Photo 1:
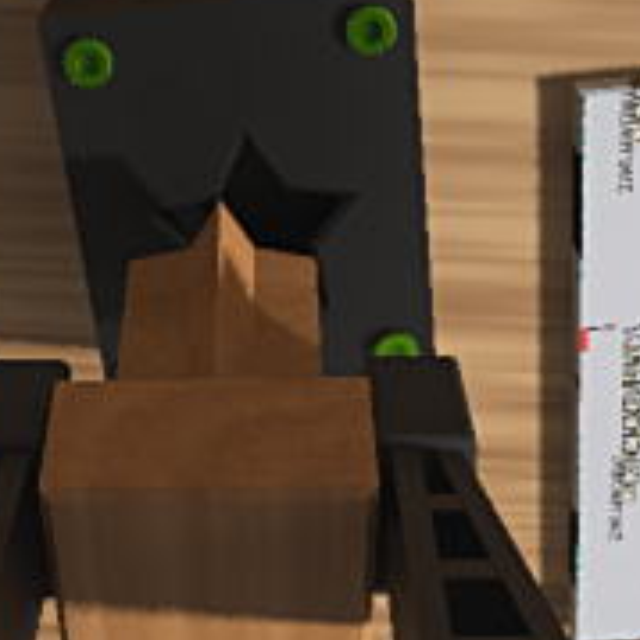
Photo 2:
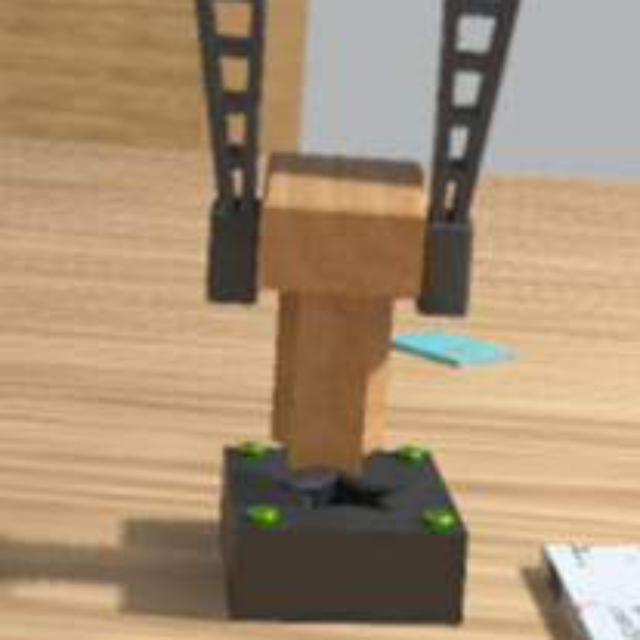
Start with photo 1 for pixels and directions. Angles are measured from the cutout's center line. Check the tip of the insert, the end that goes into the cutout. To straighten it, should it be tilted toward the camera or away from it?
Away from it
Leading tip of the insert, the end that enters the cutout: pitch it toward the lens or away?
Away
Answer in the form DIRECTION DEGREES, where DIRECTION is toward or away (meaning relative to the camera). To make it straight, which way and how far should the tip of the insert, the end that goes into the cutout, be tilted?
away 10
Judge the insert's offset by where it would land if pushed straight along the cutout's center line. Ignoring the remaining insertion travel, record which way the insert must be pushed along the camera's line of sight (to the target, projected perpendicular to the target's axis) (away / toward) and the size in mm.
Toward, 2.8 mm
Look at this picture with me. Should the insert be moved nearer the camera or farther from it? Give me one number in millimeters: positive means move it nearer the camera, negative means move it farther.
+2.8 mm
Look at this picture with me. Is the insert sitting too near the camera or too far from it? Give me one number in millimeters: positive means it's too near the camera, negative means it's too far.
-2.8 mm
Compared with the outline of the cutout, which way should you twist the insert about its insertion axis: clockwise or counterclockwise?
Twist it counterclockwise.
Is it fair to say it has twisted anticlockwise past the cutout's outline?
No
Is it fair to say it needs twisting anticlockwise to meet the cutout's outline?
Yes
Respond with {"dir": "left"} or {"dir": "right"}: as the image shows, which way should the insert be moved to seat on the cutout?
{"dir": "right"}
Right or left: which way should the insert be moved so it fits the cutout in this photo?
right
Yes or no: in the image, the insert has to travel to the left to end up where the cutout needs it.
No
